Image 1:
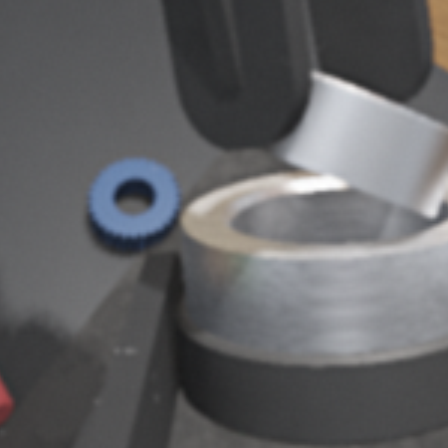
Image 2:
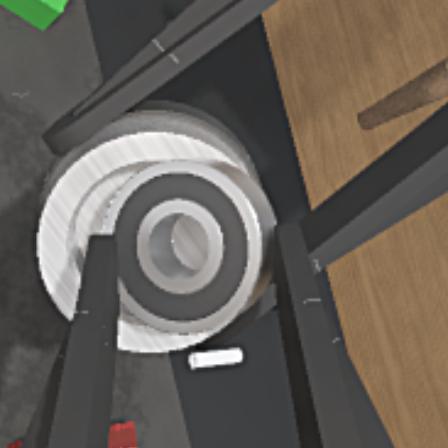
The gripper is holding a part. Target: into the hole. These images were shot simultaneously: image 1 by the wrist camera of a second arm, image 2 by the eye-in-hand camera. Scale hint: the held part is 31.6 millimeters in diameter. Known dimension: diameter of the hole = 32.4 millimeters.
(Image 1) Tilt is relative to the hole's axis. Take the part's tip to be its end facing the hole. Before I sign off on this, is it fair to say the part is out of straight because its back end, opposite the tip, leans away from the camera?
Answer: Yes
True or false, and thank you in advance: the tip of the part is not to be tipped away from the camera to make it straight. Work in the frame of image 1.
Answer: False
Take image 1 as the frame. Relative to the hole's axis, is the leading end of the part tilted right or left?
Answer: left
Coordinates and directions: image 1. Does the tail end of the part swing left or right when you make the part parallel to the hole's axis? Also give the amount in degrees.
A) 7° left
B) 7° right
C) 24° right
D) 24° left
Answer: D
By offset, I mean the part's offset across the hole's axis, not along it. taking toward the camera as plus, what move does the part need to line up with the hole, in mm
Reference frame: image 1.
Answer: -9.3 mm
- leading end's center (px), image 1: (326, 174)
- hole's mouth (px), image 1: (342, 207)
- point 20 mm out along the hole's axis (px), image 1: (337, 70)
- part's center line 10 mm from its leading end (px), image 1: (353, 105)
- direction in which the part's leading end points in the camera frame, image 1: [-0.36, 0.92, -0.16]
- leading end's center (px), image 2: (200, 239)
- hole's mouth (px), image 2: (153, 244)
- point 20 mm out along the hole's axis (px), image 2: (155, 283)
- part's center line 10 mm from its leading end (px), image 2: (181, 245)
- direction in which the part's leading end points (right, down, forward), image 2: [0.32, 0.10, 0.94]
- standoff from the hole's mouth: 7.4 mm
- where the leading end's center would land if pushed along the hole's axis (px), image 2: (198, 226)
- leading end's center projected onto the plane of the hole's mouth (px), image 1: (328, 226)
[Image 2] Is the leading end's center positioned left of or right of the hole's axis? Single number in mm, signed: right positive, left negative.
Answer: 9.2
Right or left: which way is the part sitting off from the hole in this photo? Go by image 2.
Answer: right
